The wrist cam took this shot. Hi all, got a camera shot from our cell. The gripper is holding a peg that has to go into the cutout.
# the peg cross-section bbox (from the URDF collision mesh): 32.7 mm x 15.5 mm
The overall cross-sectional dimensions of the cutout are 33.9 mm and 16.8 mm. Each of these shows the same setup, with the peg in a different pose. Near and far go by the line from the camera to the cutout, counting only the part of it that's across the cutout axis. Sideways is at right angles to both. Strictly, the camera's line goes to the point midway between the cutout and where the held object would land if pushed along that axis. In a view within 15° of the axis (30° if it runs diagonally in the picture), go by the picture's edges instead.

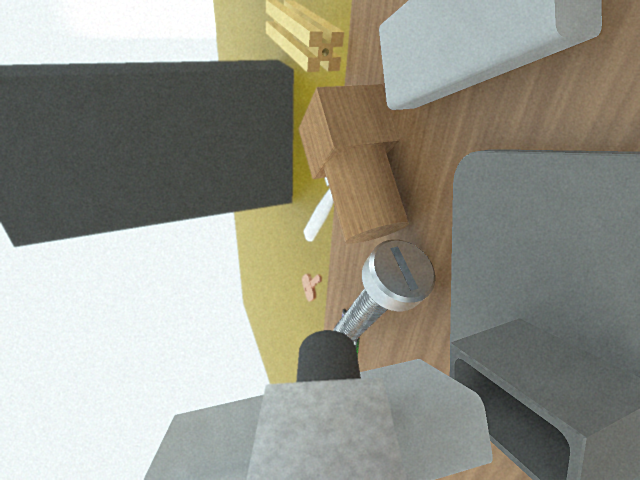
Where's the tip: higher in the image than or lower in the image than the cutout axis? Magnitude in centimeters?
0.8 cm higher

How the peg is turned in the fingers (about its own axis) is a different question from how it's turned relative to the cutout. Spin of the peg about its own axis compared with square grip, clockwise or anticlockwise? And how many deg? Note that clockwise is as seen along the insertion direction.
21° anticlockwise

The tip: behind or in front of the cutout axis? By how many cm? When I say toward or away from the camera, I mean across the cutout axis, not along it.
0.3 cm behind
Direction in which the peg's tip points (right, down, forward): [0.97, -0.15, 0.19]

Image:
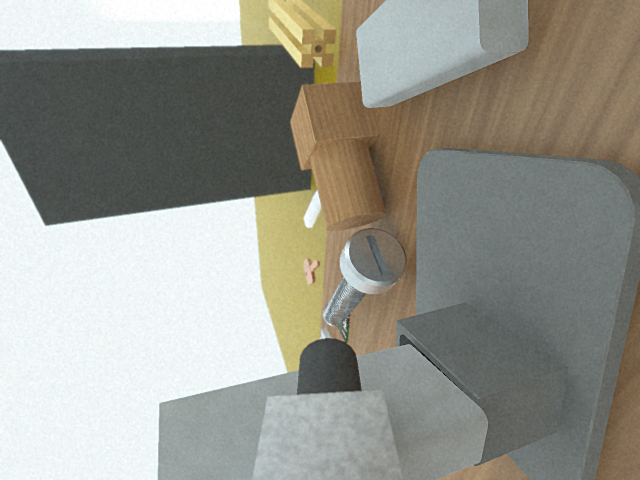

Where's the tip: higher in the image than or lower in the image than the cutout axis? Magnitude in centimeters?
0.4 cm lower

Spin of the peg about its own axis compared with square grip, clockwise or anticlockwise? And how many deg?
0°

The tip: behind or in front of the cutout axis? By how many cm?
0.5 cm in front
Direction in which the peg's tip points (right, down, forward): [0.93, -0.09, 0.36]

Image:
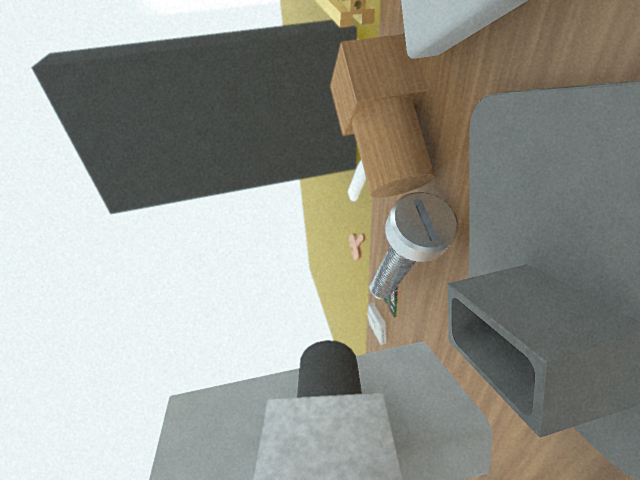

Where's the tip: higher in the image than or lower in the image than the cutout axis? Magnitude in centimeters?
0.9 cm lower

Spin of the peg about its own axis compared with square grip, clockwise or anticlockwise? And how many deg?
0°
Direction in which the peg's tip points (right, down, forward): [0.97, -0.15, 0.17]

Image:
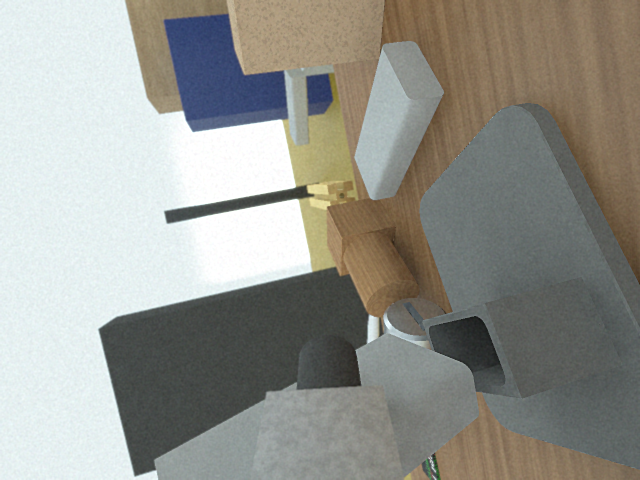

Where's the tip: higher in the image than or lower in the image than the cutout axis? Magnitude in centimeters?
0.2 cm lower

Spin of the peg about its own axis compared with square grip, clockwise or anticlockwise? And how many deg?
12° anticlockwise

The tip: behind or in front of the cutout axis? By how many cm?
0.6 cm behind
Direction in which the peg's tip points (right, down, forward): [0.83, -0.29, 0.48]

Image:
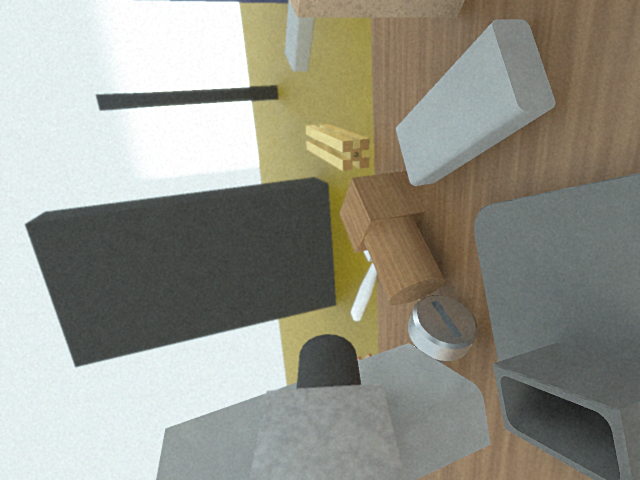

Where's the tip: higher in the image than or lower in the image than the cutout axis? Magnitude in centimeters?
1.6 cm higher

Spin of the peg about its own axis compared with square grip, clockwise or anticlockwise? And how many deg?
14° anticlockwise
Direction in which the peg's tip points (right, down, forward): [0.93, -0.22, 0.28]

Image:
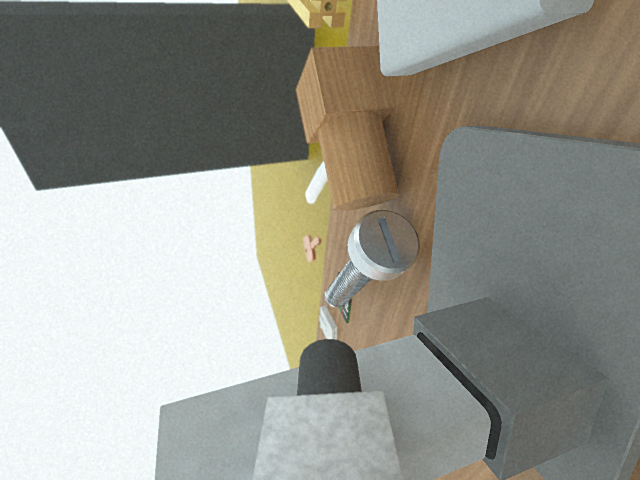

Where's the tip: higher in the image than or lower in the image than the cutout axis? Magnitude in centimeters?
0.0 cm

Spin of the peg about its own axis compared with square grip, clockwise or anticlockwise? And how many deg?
4° clockwise

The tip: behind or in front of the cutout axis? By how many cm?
0.0 cm
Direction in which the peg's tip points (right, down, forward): [0.94, -0.17, 0.28]

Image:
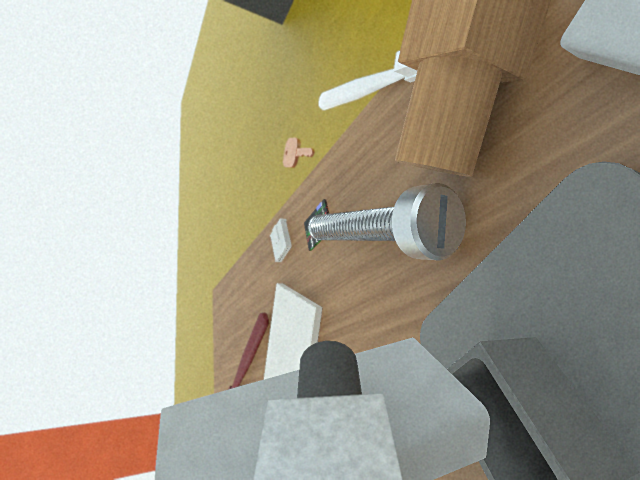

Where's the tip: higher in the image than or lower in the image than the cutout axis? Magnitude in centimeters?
1.1 cm higher

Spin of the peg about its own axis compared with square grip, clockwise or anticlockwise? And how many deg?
0°

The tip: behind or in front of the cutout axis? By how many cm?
0.2 cm behind
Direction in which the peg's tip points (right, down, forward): [0.94, -0.17, 0.28]
